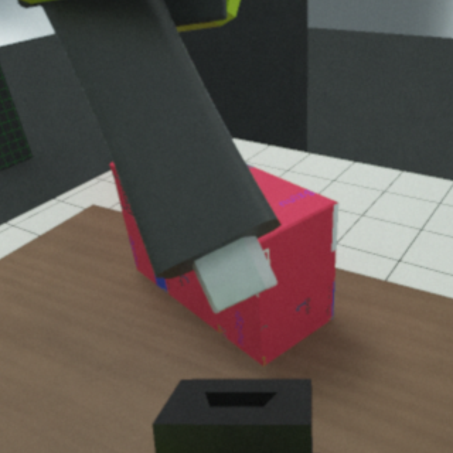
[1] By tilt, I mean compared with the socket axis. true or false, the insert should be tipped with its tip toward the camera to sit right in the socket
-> false

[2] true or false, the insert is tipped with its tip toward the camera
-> true

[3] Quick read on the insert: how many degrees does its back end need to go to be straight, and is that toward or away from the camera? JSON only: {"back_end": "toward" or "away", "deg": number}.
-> {"back_end": "toward", "deg": 17}

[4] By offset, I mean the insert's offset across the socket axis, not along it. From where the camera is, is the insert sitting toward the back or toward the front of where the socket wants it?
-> front

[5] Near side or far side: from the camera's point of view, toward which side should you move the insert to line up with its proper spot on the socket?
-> Far side

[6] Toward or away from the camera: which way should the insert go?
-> Away from the camera

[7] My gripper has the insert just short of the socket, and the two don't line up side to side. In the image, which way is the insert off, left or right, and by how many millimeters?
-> Right, 1 mm

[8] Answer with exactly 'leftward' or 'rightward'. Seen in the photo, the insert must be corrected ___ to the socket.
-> leftward

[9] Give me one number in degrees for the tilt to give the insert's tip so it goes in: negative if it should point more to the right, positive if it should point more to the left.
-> +22°

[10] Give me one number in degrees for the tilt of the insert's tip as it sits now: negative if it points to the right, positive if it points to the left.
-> -22°
